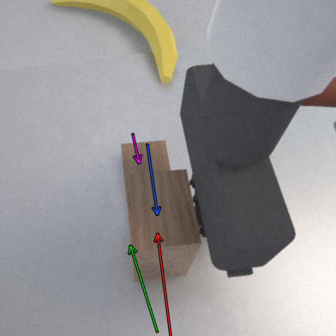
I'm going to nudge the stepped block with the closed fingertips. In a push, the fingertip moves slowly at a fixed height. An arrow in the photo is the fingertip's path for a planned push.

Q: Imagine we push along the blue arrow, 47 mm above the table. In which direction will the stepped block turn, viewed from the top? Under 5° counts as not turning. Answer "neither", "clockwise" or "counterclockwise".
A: neither
